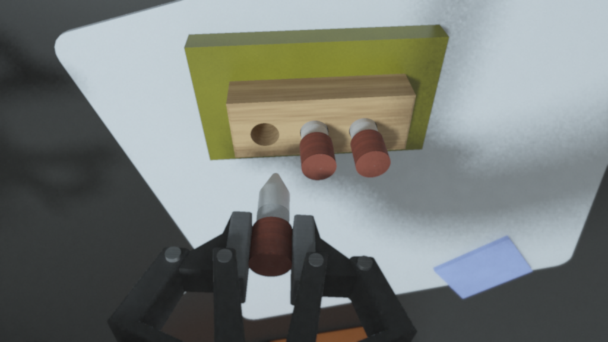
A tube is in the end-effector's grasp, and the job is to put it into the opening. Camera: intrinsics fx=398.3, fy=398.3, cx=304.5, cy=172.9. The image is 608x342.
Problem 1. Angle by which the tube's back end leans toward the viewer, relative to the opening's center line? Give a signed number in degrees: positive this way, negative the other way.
-0.9
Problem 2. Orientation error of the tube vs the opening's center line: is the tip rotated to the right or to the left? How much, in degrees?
right, 3.0°
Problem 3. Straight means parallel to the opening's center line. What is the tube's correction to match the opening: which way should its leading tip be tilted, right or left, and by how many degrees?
Left, 3.0 degrees
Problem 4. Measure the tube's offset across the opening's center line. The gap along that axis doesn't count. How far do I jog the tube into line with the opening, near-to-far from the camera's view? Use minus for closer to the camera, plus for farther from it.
-1.4 mm
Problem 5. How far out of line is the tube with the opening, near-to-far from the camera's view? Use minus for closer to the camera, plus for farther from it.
+1.4 mm
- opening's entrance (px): (264, 134)
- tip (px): (275, 175)
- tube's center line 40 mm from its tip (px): (270, 260)
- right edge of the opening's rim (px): (279, 134)
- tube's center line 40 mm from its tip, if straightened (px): (276, 259)
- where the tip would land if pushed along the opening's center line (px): (275, 137)
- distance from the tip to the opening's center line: 4.7 mm
